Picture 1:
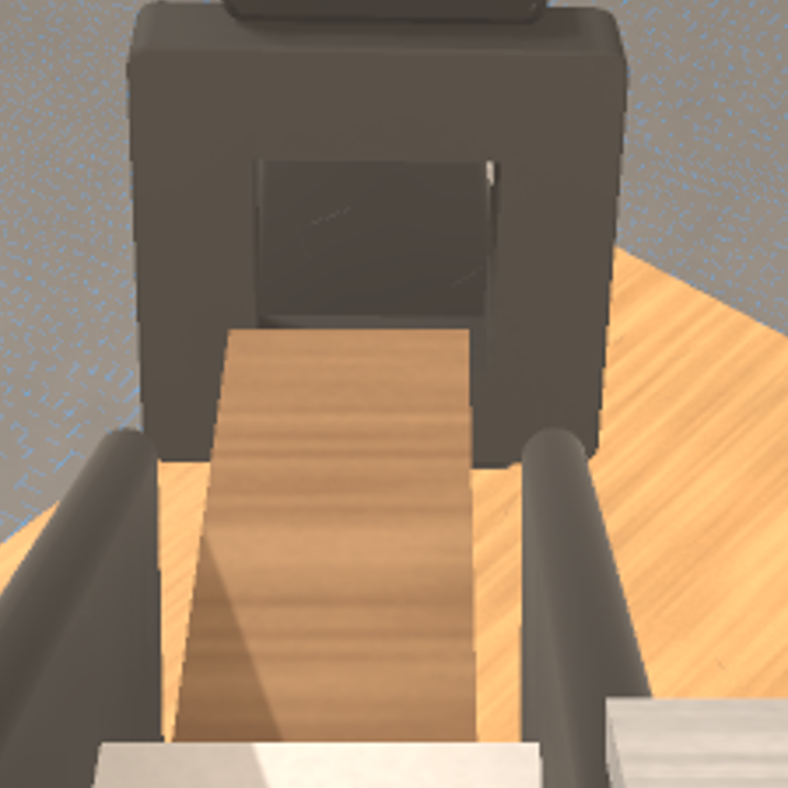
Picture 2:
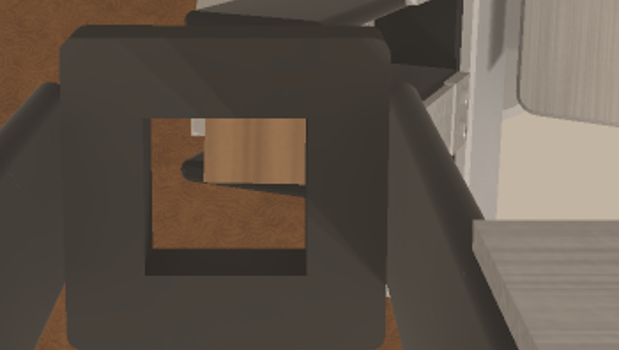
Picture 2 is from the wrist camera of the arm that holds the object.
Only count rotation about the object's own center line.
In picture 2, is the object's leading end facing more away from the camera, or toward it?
away
